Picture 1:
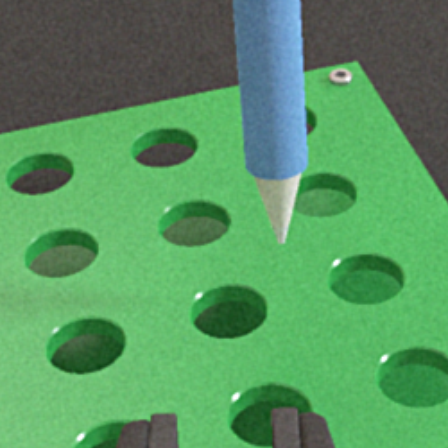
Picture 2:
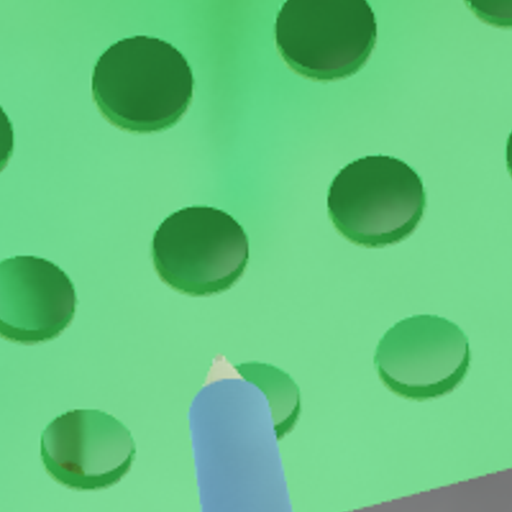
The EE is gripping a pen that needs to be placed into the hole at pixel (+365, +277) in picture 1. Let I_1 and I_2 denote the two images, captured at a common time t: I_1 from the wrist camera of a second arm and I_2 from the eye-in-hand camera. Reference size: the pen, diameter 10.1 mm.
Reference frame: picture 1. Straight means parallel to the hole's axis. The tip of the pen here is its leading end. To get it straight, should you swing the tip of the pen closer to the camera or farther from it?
farther
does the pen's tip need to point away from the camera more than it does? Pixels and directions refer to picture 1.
yes
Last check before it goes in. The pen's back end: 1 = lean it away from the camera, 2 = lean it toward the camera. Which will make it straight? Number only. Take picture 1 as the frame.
2
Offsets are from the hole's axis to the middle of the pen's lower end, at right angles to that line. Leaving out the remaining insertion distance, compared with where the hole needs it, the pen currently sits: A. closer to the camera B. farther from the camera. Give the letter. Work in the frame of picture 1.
A
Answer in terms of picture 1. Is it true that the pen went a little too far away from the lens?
No
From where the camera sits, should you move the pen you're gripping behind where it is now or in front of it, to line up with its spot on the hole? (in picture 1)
Behind
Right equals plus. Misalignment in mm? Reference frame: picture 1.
-14.1 mm
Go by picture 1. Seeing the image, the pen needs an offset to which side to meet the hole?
The right
